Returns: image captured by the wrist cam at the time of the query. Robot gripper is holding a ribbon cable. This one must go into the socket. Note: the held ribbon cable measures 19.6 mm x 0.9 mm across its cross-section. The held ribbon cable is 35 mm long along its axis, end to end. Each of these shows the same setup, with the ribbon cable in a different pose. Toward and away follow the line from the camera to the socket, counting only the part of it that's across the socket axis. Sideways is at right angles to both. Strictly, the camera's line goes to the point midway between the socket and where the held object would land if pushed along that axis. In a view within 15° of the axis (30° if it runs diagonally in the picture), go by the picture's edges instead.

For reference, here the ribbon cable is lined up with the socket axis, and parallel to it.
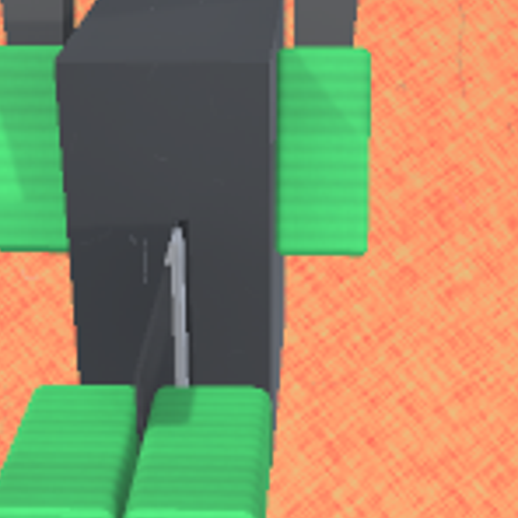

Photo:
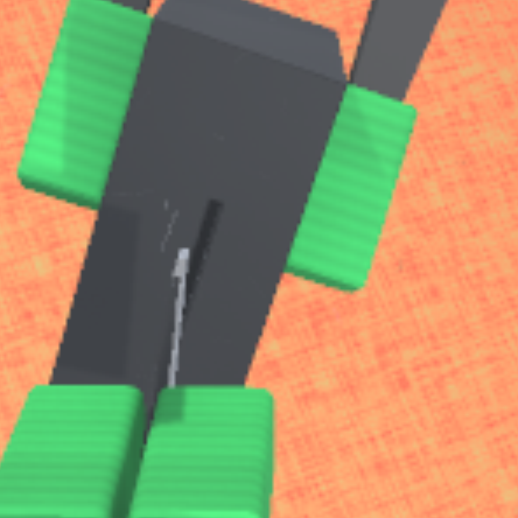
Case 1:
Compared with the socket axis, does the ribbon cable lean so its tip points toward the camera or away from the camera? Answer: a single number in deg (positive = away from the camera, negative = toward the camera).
0
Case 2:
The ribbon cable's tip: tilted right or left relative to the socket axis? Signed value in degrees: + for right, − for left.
0
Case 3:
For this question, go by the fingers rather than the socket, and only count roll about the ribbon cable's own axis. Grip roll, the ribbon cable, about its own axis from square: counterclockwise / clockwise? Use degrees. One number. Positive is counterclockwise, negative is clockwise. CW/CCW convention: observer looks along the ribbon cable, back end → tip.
-7
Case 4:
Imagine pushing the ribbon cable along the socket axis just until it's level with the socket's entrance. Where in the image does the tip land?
[181, 309]
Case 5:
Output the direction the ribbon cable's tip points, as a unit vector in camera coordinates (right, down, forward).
[0.01, -0.42, 0.91]
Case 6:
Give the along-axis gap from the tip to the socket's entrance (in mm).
8.8

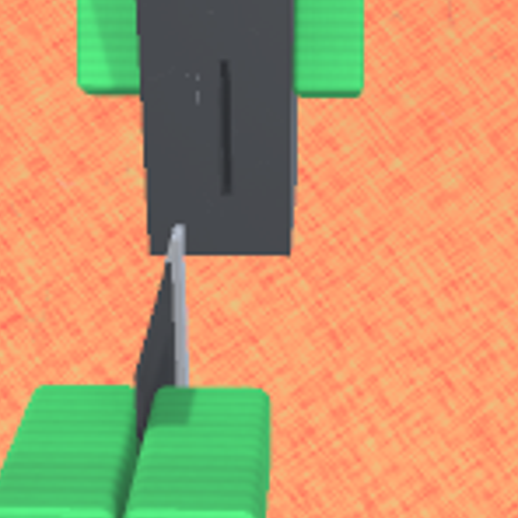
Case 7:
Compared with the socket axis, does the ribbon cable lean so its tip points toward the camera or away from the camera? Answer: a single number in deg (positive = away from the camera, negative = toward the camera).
0
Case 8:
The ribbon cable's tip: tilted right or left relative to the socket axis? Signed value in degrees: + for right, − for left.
0
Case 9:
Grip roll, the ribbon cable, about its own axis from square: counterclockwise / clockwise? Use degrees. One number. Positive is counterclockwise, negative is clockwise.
0
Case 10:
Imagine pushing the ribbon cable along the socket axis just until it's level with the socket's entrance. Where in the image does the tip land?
[224, 129]
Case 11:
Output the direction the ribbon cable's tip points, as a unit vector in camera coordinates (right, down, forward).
[0.03, -0.51, 0.86]
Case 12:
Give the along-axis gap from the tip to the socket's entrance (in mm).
64.6

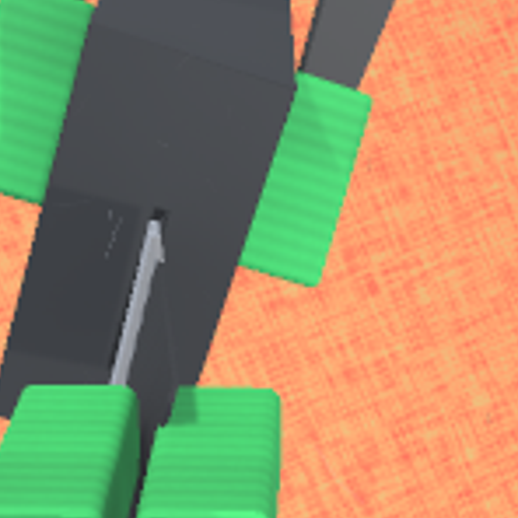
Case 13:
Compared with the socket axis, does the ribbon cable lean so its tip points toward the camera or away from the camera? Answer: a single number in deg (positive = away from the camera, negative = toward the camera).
-1
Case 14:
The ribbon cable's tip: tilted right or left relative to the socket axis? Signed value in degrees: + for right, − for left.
-7
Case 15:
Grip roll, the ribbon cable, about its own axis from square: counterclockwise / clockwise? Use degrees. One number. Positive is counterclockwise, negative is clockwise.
-16
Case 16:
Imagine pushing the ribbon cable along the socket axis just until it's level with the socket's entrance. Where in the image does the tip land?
[135, 293]
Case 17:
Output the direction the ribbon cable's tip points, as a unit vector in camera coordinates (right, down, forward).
[-0.13, -0.53, 0.84]
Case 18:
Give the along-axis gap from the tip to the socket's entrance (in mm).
2.9

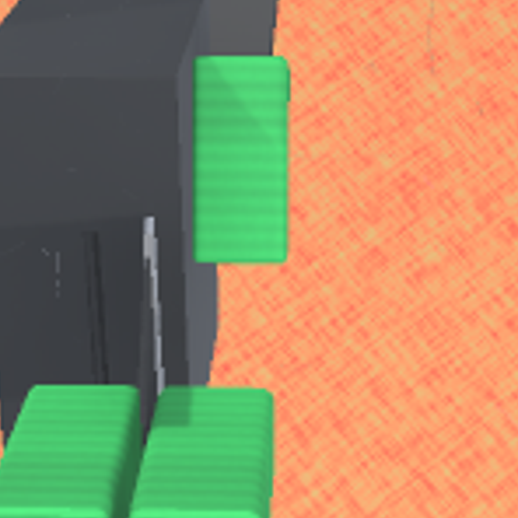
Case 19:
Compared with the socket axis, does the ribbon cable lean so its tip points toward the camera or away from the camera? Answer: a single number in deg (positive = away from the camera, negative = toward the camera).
0
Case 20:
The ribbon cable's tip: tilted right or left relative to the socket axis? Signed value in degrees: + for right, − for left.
-6
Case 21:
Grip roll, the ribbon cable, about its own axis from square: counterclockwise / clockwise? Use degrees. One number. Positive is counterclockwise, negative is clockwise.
0
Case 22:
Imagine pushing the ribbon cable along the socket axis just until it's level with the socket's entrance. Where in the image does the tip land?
[154, 301]
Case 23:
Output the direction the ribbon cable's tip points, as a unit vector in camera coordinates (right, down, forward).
[-0.06, -0.54, 0.84]
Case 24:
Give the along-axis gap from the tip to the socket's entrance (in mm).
0.5

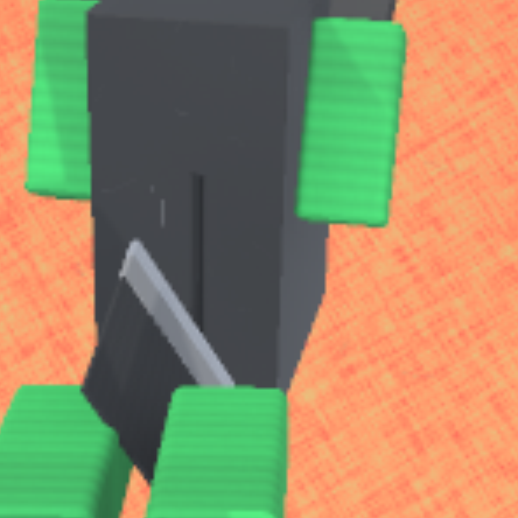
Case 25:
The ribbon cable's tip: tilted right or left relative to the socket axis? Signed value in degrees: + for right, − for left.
-7
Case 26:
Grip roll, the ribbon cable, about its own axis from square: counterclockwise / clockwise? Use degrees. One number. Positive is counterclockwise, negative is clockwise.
31
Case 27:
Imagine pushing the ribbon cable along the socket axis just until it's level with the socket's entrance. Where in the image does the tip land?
[202, 283]
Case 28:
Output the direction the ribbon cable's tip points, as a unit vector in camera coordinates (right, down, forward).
[0.03, -0.49, 0.87]
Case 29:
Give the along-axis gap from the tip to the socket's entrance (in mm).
9.4

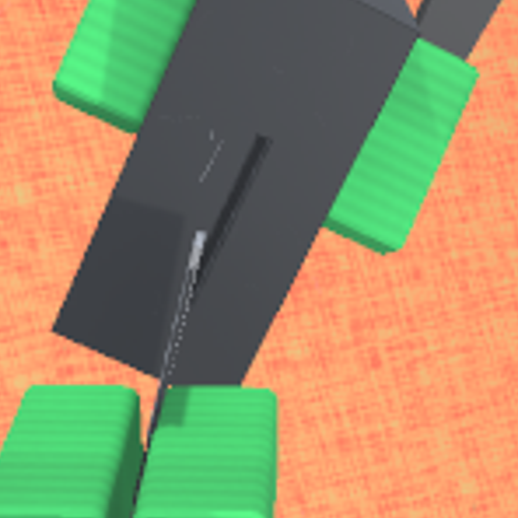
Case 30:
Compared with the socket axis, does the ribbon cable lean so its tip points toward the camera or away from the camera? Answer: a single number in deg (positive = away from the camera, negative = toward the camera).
-4
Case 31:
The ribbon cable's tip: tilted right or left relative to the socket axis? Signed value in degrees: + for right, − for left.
1
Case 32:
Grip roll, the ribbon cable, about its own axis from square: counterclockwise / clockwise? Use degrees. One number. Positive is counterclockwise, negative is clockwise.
-15
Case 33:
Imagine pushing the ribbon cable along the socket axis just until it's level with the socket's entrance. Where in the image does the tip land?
[182, 306]
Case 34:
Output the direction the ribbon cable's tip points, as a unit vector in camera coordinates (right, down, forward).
[0.03, -0.49, 0.87]
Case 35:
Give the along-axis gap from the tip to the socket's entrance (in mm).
2.9
